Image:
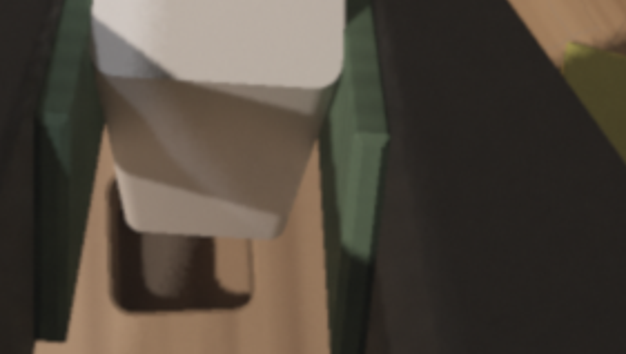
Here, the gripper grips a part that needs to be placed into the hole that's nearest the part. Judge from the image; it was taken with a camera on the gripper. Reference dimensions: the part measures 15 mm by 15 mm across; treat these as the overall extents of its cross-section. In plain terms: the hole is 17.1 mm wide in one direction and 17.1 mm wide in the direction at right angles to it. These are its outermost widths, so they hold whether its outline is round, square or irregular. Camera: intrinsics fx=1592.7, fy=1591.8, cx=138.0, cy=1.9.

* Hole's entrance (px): (181,238)
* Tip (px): (209,156)
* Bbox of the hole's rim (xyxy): [108, 165, 256, 313]
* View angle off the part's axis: 11.8 deg
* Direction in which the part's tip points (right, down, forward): [0.03, 0.30, 0.95]
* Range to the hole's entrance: 19.4 cm

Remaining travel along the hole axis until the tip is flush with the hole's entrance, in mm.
Hard to tell from nearly end-on: roughly 35 to 56 mm. A side view would help.
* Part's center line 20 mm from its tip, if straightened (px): (211,110)
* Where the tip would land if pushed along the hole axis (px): (206,225)
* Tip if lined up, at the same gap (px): (177,173)

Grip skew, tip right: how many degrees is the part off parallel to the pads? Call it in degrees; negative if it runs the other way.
0.0

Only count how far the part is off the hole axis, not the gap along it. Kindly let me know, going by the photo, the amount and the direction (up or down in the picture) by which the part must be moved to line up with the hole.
Down, 2 mm

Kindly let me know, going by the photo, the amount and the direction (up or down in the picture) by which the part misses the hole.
Up, 2 mm

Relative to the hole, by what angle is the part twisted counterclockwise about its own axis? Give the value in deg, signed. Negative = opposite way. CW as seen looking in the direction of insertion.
-6.2

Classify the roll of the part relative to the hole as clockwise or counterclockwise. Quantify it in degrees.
Clockwise, 6.2 deg
